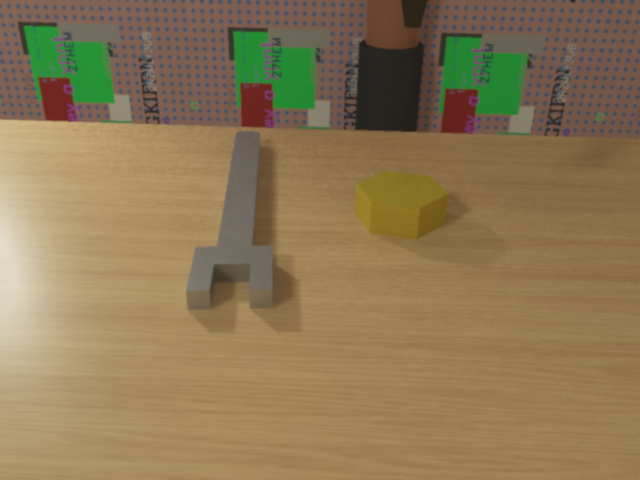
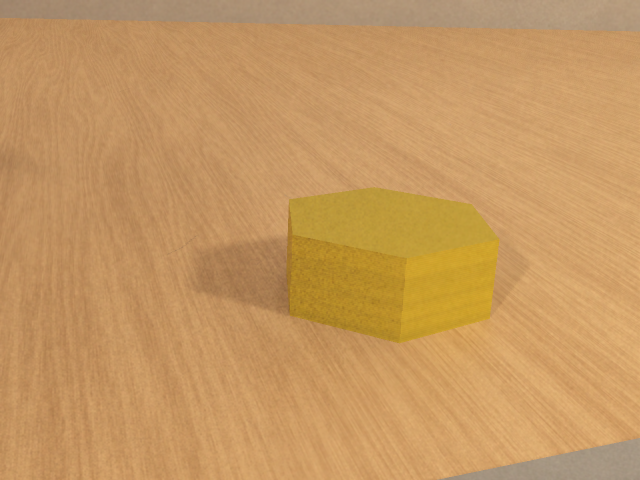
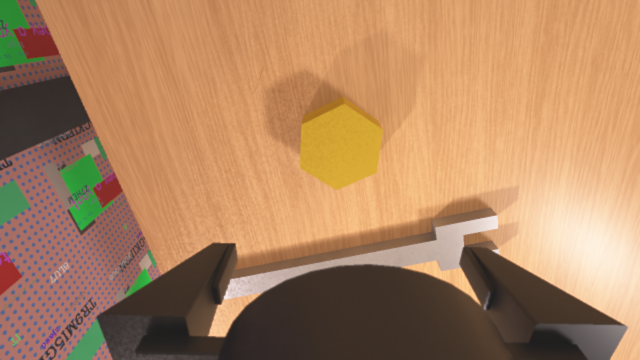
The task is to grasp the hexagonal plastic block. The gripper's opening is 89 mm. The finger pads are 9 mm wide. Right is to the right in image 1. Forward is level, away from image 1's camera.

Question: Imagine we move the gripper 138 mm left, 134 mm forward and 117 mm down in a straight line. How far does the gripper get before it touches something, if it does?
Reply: All the way
